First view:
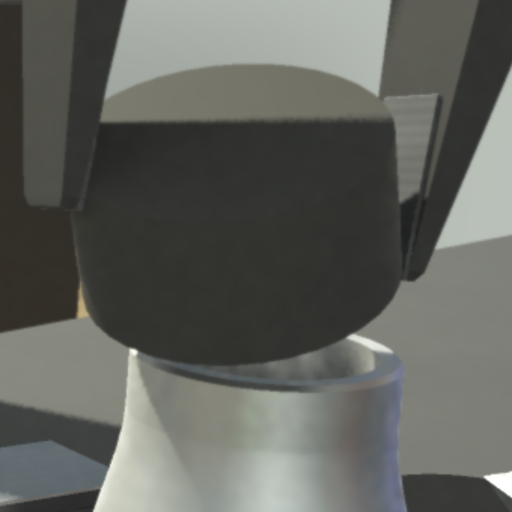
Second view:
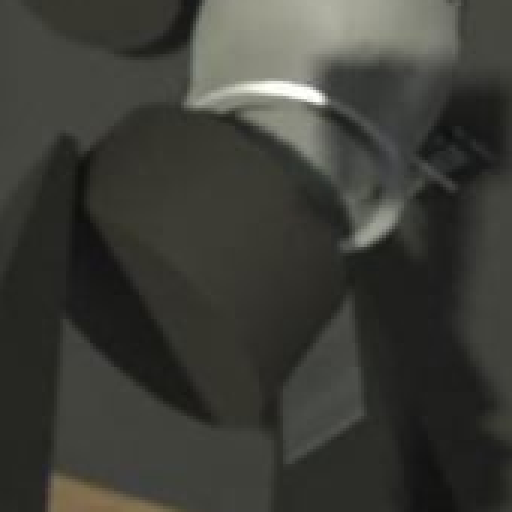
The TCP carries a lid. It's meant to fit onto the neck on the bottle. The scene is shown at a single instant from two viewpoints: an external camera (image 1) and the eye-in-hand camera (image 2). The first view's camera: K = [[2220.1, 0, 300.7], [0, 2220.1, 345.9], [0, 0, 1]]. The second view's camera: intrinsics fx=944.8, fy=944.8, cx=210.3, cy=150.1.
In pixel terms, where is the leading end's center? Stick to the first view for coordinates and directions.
(242, 277)

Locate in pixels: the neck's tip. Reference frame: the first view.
(268, 350)

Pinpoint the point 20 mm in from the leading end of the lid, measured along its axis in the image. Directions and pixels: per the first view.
(230, 156)

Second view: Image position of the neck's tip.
(283, 180)

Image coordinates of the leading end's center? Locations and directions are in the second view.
(225, 219)

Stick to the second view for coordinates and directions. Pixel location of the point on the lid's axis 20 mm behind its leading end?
(147, 305)

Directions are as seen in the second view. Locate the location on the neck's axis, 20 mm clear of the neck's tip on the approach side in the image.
(254, 271)

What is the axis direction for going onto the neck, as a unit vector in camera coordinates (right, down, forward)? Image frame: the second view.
[0.27, -0.69, 0.67]

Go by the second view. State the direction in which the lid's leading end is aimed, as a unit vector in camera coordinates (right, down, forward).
[0.60, -0.61, 0.52]

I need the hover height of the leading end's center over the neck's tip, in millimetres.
12 mm

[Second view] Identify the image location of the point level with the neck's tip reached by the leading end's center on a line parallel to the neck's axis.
(243, 168)

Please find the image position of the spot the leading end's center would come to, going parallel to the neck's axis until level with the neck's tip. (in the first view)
(235, 355)

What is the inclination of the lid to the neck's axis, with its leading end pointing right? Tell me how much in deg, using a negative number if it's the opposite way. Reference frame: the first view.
8.6

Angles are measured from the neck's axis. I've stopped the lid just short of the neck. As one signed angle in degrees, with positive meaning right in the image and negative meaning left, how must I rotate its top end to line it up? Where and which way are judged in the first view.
8.6°

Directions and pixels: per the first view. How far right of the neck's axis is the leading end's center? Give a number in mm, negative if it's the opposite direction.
-5

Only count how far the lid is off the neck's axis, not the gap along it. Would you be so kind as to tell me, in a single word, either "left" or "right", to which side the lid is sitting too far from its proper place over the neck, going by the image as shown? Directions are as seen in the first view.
left

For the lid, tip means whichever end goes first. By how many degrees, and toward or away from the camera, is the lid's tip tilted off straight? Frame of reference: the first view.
19.8 degrees, away from the camera.

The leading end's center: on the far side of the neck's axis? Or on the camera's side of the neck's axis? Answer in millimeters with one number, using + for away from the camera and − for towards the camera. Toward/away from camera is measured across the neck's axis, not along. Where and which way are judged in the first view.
-5

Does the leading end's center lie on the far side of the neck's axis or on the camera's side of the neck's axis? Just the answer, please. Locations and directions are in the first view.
Camera's side
